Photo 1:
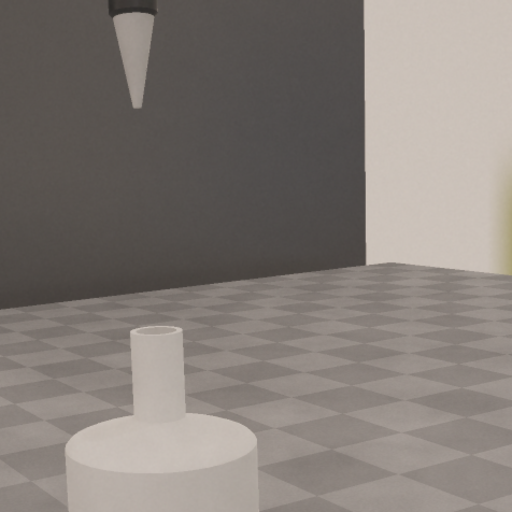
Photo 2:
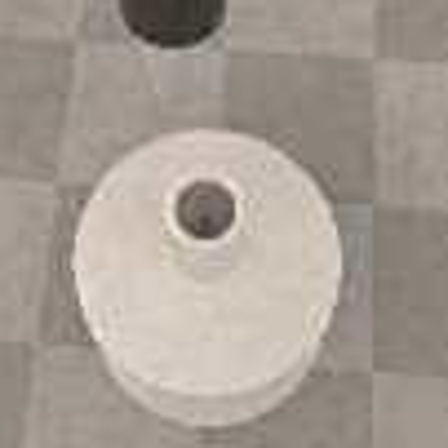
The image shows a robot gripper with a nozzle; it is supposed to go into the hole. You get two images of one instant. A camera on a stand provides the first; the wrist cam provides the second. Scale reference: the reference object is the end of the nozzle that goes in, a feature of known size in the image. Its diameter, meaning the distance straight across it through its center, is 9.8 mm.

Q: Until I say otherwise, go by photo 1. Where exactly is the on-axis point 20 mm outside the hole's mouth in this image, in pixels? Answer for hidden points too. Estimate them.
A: (152, 251)

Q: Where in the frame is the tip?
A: (137, 107)

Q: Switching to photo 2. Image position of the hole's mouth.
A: (205, 209)

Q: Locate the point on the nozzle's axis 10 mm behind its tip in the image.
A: (169, 56)

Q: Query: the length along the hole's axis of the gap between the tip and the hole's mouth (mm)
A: 54.6

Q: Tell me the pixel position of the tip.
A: (167, 96)

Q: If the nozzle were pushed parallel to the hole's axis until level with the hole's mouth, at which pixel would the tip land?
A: (179, 223)

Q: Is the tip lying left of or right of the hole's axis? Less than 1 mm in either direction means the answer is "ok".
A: left

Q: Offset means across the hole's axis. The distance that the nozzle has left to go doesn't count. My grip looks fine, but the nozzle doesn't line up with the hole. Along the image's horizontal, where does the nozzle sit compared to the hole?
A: To the left of it.

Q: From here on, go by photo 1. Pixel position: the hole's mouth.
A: (156, 330)

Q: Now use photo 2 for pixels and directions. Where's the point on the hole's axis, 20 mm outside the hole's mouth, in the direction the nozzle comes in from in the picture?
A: (203, 169)

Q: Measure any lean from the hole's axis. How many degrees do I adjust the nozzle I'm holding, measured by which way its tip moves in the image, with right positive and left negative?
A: 4°

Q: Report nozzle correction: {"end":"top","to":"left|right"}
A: {"end":"top","to":"left"}

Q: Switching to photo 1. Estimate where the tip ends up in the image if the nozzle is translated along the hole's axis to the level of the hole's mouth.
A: (147, 334)

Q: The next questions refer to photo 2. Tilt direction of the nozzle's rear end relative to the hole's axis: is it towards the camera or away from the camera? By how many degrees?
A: 5° away

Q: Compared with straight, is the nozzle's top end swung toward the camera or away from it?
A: The top end is swung away from the camera.

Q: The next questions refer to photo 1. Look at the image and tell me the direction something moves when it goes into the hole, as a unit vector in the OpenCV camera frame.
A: [0.04, 0.99, 0.16]

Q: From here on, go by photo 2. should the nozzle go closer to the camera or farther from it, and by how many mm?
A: farther from the camera, 2.0 mm

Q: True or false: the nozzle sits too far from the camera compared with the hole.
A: False

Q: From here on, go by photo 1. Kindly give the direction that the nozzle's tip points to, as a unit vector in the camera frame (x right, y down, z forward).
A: [0.04, 1.00, 0.05]

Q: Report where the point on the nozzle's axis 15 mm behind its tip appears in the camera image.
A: (134, 43)
